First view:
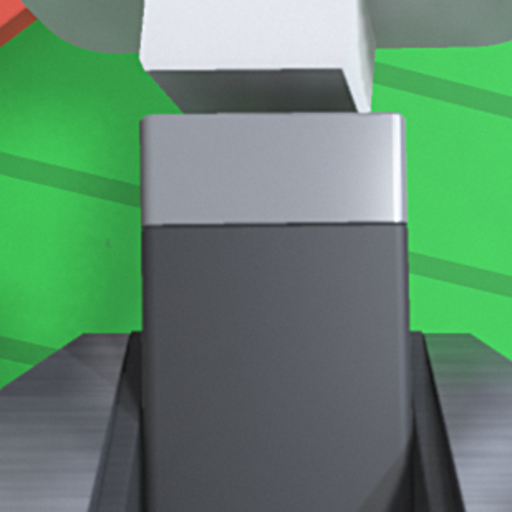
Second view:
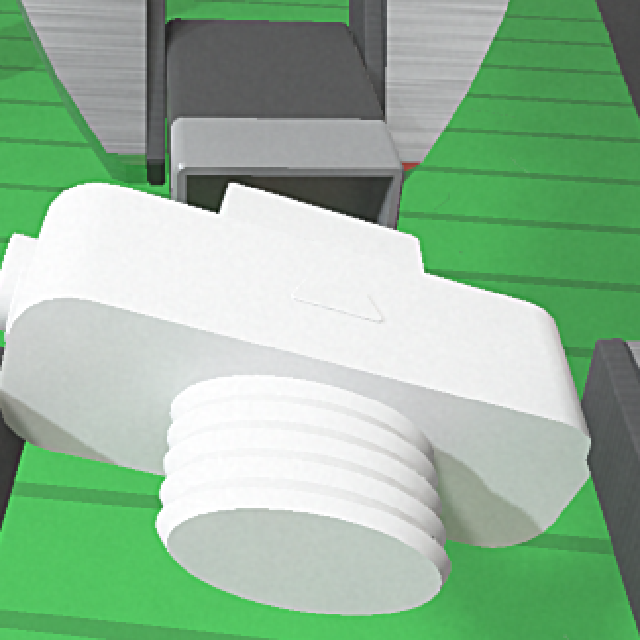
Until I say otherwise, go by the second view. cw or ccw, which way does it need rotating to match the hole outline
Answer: ccw
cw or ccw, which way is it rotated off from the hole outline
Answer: cw
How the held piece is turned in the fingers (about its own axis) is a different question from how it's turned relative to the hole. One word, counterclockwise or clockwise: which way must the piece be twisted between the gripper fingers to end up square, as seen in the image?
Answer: counterclockwise
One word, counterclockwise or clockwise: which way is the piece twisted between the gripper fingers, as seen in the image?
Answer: clockwise
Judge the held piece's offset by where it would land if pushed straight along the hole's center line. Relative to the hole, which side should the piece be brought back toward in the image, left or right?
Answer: Left
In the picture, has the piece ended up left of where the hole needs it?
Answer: No
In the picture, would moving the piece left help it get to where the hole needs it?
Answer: Yes
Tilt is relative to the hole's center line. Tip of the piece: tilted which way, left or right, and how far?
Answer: 6° to the right
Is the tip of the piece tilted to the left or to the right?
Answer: The tip is tilted to the right.
